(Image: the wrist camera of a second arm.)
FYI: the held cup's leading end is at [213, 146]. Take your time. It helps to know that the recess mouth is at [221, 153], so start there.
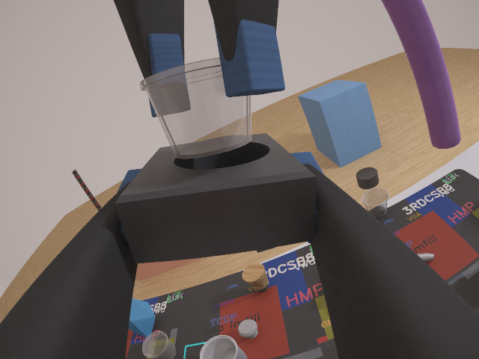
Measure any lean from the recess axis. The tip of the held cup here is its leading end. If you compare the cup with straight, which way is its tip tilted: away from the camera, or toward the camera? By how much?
Toward the camera, 2 degrees
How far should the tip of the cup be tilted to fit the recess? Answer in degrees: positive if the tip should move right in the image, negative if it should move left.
-5°
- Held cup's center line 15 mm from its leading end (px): [203, 103]
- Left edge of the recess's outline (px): [174, 160]
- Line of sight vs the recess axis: 76 deg
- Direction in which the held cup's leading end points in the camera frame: [0.19, 0.92, 0.34]
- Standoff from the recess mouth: 3.2 mm
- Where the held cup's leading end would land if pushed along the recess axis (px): [214, 155]
